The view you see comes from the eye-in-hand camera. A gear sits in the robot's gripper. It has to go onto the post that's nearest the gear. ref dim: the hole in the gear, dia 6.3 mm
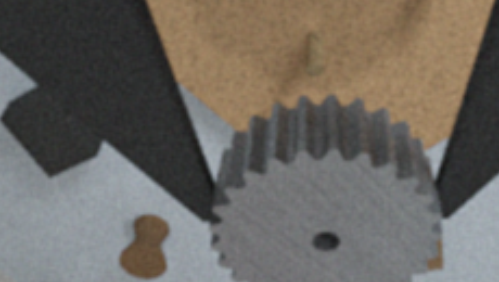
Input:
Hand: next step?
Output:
Shift the gear 3 mm left and 6 mm away from the camera. Then slide it straight on.
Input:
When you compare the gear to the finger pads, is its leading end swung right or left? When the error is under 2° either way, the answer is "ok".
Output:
ok
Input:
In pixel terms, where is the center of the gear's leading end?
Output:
(325, 183)
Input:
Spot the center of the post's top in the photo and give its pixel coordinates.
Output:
(314, 70)
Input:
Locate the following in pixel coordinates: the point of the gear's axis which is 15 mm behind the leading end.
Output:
(325, 227)
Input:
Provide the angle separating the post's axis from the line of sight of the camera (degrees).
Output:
30°
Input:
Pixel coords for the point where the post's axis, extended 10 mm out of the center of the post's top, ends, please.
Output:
(314, 85)
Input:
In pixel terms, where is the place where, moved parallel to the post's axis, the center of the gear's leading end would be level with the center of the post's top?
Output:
(322, 54)
